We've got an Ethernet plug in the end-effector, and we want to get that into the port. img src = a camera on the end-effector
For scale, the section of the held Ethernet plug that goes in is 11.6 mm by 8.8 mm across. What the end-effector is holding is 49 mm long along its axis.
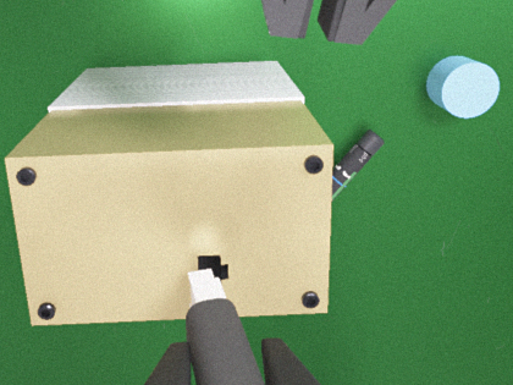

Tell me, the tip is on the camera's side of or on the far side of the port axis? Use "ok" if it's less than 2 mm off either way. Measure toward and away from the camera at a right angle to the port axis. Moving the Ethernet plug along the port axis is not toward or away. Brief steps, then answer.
Tip at (200, 287), port at (209, 272)
Gap along the axis ≈ 4.8 mm
Pushed straight in, it lands at (200, 277)
Its miss has a component of 4.3 px away from the camera
Scale that way ≈ 2.87 px/mm
Offset = 4.3 / 2.87 = 1.5 mm
=> ok
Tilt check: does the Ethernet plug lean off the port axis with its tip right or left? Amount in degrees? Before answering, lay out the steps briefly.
Tip at (200, 287)
30 mm back along its center line: (224, 369)
If it were straight, that would be at (200, 373)
The difference has a component of 23.8 px right
At about 4.31 px/mm, that's 23.8 / 4.31 = 5.5 mm
Its back end leans asin(5.5 / 30) = 11° that way, so its tip points left
=> Left, 11°
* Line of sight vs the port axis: 36°
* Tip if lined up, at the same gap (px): (210, 282)
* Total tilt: 11°
